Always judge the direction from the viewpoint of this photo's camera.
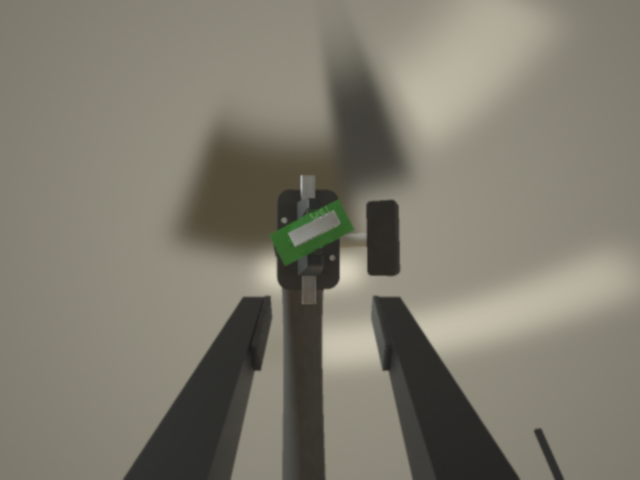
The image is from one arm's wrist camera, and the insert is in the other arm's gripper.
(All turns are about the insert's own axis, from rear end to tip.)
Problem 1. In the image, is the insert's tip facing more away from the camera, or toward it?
Toward

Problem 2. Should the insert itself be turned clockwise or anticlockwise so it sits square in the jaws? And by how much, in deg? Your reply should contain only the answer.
27 degrees clockwise
